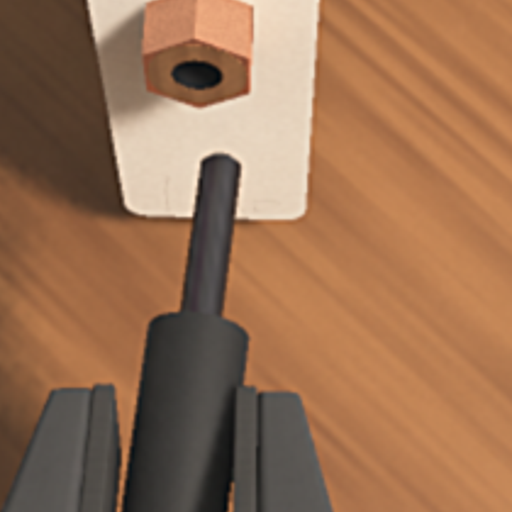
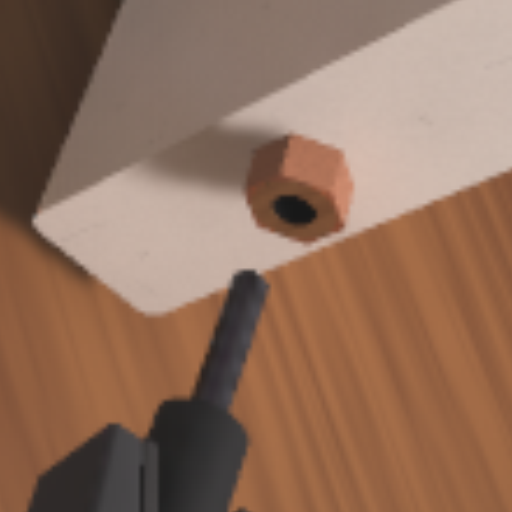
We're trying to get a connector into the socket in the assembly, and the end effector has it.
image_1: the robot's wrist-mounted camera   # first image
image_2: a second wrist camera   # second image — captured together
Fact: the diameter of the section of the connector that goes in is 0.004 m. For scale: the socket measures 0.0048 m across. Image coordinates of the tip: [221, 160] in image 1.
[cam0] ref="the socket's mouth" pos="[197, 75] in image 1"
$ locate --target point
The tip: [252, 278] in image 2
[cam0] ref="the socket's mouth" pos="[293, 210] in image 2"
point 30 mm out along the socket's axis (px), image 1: [177, 380]
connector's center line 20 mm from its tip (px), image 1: [195, 353]
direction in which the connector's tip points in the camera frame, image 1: [0.11, -0.94, 0.33]
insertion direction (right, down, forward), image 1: [0.04, -0.94, 0.33]
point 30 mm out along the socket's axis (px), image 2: [226, 482]
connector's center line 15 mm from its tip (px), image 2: [210, 402]
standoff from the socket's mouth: 5 mm
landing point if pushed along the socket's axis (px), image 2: [261, 243]
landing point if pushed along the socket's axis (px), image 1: [224, 118]

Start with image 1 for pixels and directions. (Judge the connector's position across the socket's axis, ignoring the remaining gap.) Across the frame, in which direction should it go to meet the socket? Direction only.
left

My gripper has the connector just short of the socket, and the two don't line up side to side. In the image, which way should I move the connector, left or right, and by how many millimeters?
Left, 3 mm

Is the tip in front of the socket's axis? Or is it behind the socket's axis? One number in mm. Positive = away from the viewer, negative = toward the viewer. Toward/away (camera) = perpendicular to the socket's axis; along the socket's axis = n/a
7

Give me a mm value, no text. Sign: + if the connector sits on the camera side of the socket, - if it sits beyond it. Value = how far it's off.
-7

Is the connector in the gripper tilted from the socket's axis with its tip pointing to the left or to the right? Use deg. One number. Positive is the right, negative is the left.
4

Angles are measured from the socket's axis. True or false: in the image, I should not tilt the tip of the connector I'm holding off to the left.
False
